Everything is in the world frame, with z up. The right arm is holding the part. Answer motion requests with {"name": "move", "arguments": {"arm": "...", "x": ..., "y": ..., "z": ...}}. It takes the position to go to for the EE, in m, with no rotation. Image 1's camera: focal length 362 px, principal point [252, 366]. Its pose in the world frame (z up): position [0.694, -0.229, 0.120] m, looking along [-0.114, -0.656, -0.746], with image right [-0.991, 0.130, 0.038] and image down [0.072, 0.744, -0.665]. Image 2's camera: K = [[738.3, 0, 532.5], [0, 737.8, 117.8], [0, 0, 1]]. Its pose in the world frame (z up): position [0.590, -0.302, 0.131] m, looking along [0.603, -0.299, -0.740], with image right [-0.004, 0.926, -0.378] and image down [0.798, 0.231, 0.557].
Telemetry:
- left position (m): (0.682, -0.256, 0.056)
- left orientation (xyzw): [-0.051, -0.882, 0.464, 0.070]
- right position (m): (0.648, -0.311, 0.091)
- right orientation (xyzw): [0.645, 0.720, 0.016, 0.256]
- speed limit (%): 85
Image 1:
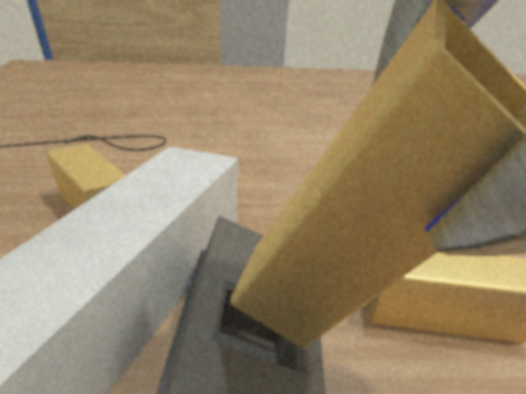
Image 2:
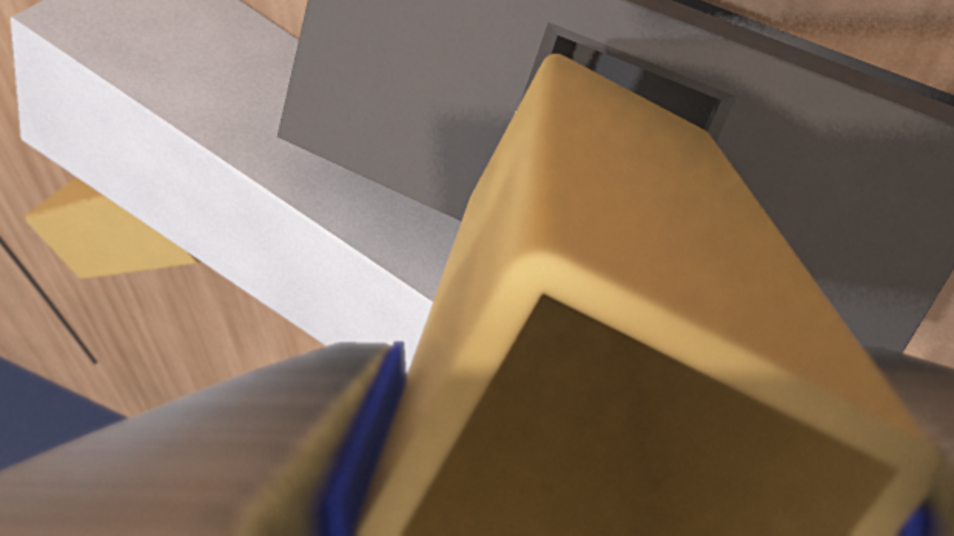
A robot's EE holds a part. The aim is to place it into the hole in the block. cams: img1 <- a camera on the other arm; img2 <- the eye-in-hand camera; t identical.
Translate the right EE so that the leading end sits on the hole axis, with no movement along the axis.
{"name": "move", "arguments": {"arm": "right", "x": 0.648, "y": -0.311, "z": 0.091}}
